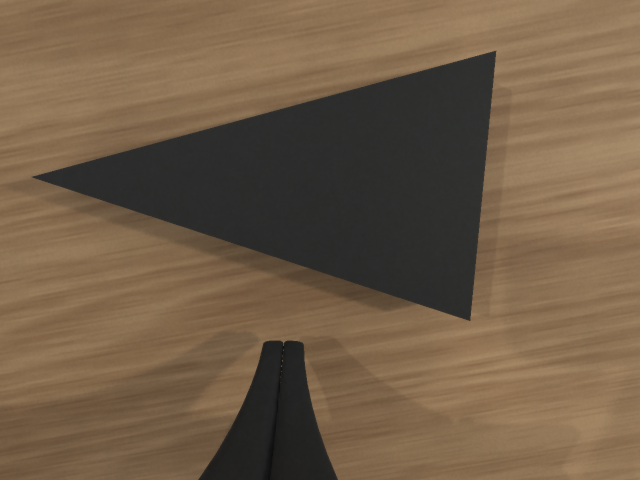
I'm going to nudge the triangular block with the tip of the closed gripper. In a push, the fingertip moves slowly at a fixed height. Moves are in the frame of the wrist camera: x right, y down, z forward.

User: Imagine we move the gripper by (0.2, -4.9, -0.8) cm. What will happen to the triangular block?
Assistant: It slides, and turns clockwise by about 15° (seen from above).

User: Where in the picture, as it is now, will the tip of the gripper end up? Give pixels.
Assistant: (289, 184)

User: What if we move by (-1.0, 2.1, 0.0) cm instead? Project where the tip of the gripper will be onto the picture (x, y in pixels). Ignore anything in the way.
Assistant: (252, 412)
